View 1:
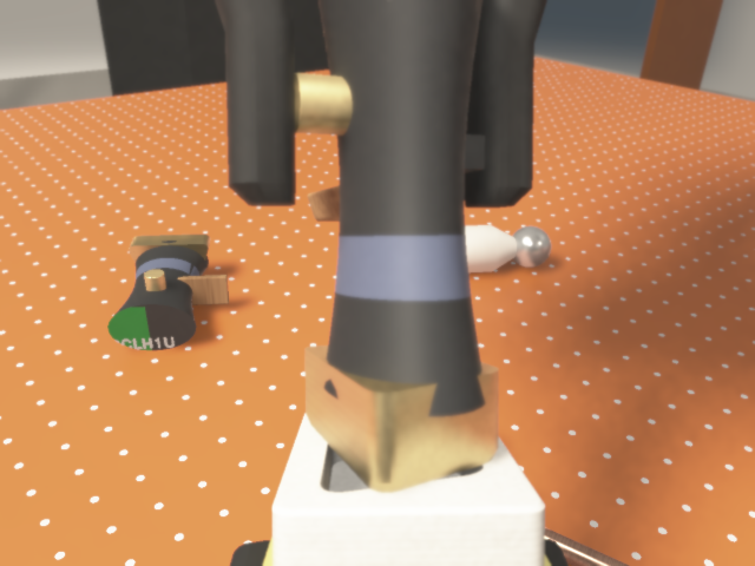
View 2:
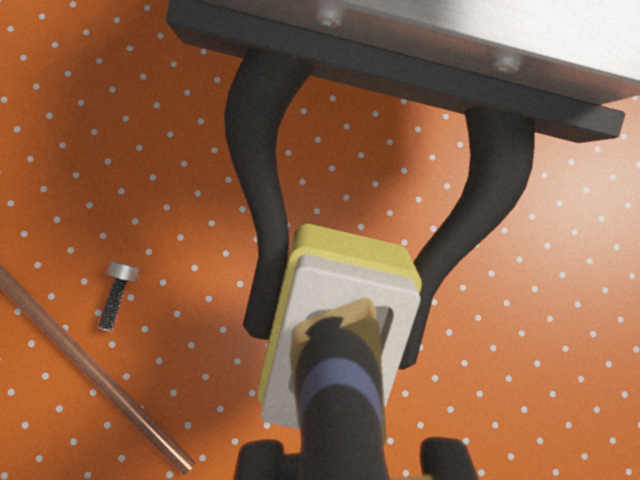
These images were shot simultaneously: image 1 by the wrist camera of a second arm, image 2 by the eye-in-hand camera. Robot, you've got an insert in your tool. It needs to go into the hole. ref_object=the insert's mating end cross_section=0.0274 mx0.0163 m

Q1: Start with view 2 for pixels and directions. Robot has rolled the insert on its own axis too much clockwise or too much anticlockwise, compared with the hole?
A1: anticlockwise
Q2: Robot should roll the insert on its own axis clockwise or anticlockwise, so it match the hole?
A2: clockwise
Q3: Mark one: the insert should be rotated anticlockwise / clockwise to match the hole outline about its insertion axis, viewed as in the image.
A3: clockwise
